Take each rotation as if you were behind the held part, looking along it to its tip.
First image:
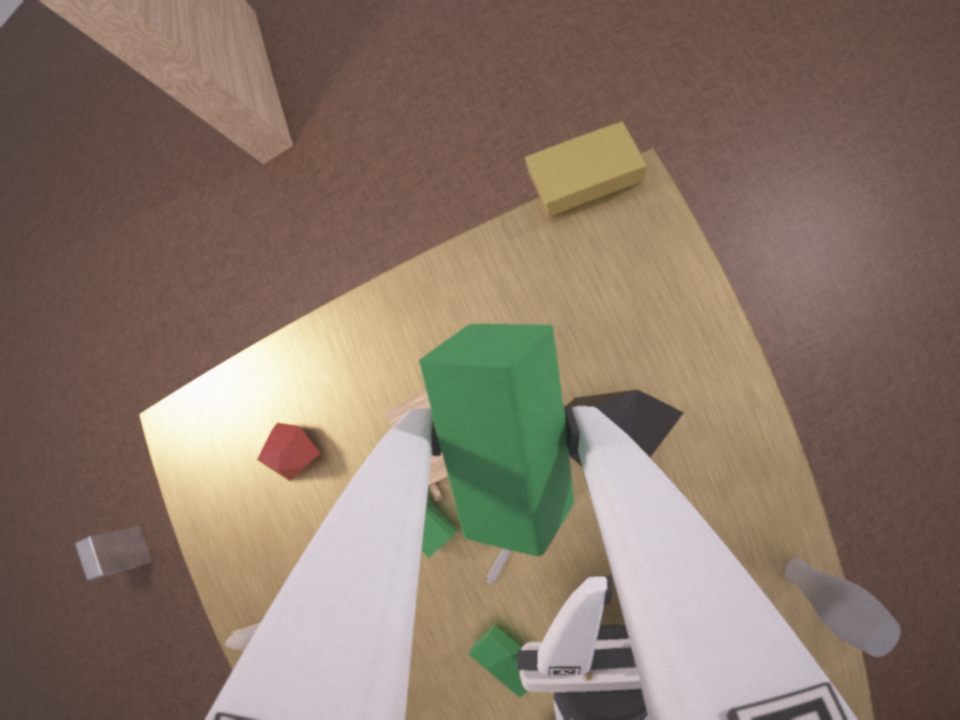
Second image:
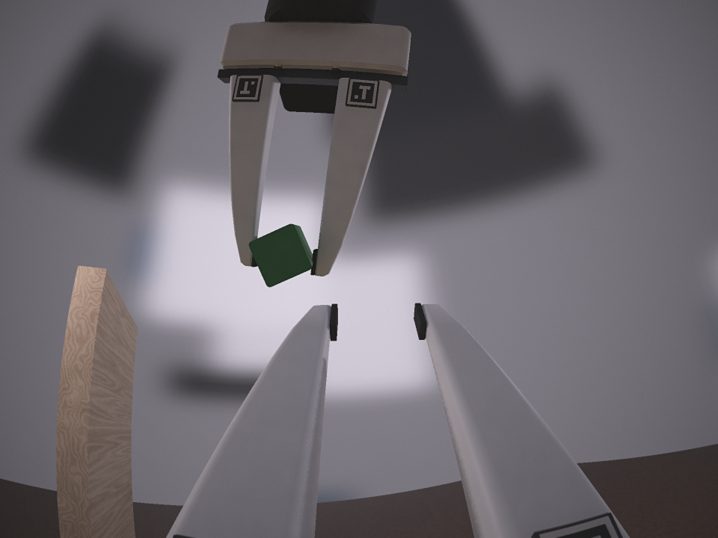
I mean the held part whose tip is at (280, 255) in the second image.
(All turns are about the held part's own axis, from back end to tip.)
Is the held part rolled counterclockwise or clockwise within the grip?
clockwise
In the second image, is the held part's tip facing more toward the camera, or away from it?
toward
